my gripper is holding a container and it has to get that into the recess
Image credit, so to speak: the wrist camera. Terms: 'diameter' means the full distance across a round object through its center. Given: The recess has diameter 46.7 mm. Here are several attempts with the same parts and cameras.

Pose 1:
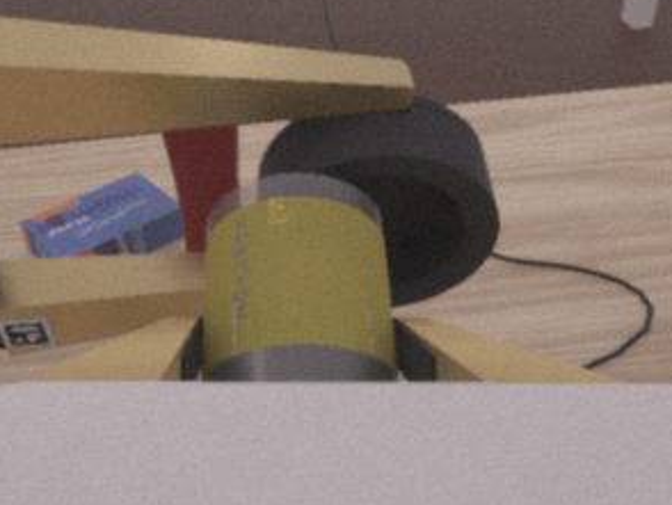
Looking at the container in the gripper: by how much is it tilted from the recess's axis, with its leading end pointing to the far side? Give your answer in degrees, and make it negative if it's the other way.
-4.6
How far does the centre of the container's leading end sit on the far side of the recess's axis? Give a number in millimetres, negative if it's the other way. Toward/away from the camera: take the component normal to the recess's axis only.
-15.6
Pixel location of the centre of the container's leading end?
(293,223)

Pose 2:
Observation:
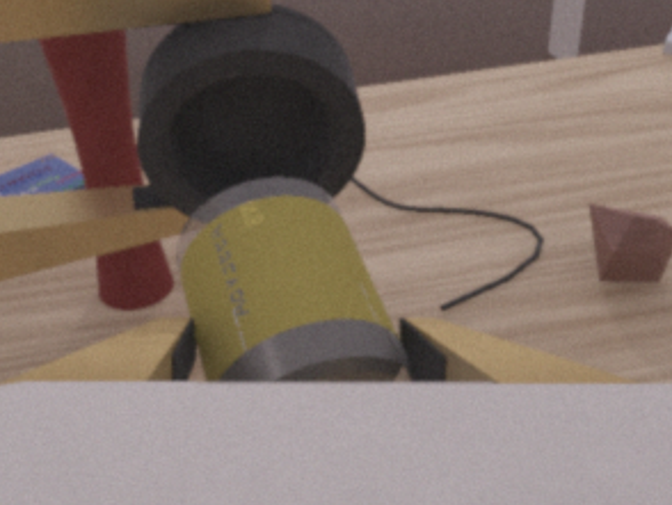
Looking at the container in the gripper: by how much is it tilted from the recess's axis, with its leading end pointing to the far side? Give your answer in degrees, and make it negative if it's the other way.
-1.0
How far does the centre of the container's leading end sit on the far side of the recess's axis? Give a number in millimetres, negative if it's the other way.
2.4
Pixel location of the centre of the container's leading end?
(257,237)

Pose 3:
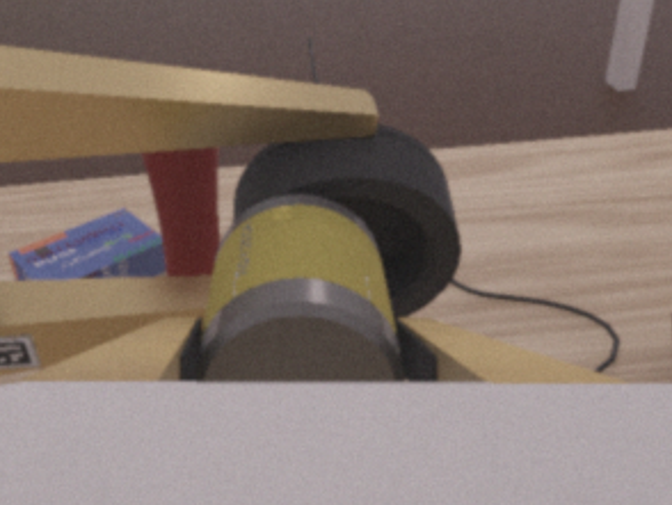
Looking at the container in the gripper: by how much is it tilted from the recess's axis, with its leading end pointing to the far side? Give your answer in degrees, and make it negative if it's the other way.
20.3
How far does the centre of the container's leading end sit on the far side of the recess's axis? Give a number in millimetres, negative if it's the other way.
-9.9
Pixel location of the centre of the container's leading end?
(297,267)

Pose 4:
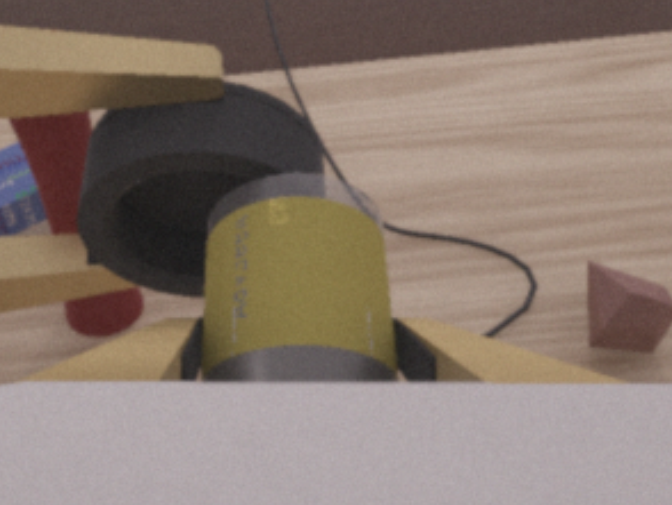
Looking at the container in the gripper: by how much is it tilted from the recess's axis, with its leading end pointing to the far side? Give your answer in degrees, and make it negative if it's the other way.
-0.2
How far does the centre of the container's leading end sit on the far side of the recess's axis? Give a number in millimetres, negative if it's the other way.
-5.7
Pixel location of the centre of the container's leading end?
(294,223)
